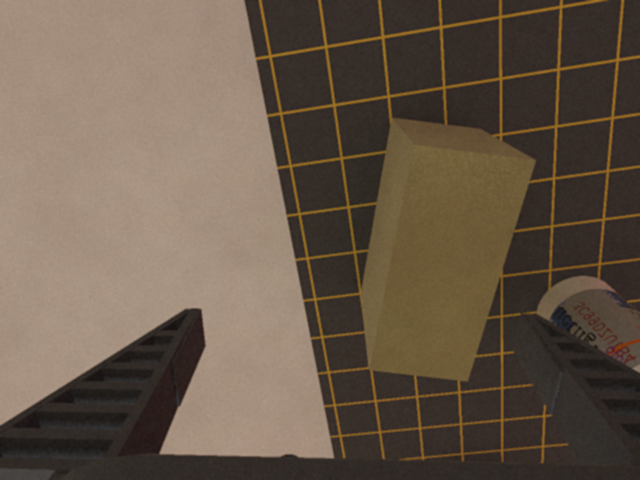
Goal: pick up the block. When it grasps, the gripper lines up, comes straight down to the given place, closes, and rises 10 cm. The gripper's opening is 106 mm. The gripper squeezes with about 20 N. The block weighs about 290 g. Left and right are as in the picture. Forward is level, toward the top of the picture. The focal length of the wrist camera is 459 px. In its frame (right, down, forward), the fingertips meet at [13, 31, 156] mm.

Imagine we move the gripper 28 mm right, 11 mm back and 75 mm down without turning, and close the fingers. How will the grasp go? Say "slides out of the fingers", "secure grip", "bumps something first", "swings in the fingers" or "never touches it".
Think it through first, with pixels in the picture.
Open fingertips: [301, 262] and [515, 265]
Their height above the table: 32 mm
Way in: clear.
The fingers overlap it by 37 mm from their tips.
Width at the pads: 48 mm
Once gripped, the pads press on it about 10° from head-on.
Weight: about 290 g
Center of mass: [427, 242], 12 mm horizontally from the middle of where it's gripped
The pads can hold that.
Answer: secure grip

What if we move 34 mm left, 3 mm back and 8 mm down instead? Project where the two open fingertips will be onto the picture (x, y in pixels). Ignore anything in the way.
[116, 322] and [409, 327]

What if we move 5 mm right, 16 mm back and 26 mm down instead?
[235, 325] and [498, 329]
